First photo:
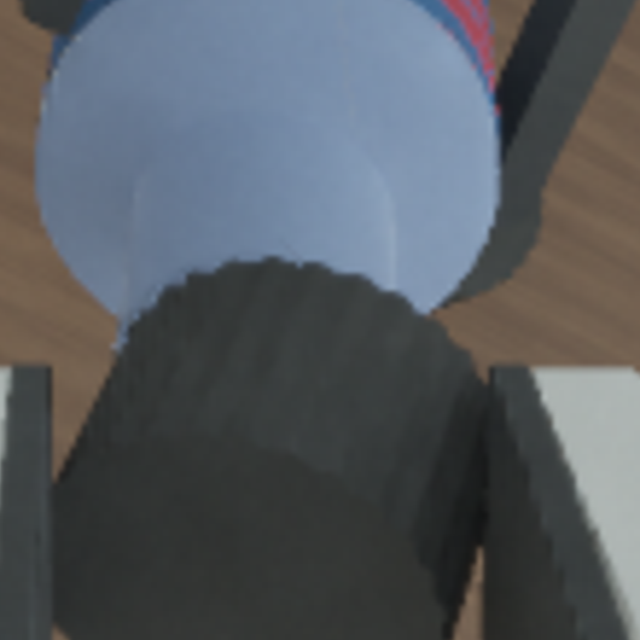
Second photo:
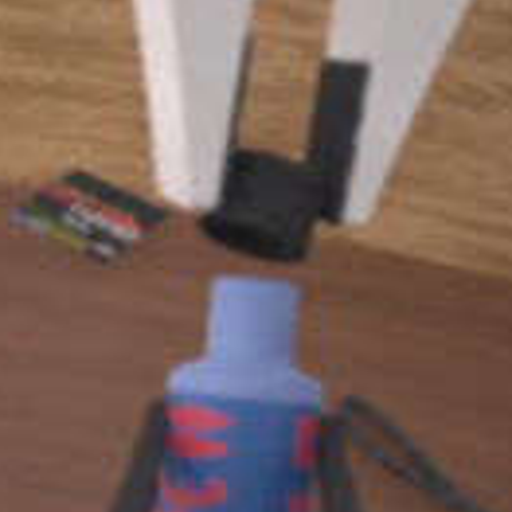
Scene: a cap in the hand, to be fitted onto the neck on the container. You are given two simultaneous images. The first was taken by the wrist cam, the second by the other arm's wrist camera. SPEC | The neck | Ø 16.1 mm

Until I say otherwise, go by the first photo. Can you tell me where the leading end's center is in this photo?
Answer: (308,419)
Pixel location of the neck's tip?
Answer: (254,371)
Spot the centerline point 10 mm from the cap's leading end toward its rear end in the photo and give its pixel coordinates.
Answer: (259,542)
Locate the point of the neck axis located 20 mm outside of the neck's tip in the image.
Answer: (240,618)
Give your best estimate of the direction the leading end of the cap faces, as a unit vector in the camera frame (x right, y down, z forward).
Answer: [0.30, -0.51, 0.80]
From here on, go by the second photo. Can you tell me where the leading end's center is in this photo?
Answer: (251,242)
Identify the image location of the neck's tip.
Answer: (255,283)
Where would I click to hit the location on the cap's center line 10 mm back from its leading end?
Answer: (266,194)
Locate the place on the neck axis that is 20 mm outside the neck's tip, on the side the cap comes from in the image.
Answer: (265,182)
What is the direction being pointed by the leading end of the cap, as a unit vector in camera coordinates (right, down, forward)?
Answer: [-0.29, 0.95, -0.08]
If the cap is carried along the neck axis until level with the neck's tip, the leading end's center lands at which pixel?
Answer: (247,280)
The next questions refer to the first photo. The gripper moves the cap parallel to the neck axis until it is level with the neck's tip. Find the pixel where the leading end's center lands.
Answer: (311,336)
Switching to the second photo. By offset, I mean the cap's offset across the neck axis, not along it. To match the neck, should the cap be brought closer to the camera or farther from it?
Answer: Farther
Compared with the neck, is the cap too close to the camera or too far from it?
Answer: Too close
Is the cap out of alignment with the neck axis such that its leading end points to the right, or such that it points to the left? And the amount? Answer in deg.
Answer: Left, 11.5 degrees
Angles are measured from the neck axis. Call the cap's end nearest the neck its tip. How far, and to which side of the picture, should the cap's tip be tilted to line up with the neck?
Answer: 11.5° to the right
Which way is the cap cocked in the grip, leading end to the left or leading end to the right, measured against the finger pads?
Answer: Left
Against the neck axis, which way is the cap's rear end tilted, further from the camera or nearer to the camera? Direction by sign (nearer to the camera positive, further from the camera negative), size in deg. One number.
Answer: -7.4
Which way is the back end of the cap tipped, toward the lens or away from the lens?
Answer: Away from the lens
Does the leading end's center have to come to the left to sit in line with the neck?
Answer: No
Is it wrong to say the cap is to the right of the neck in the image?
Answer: Yes
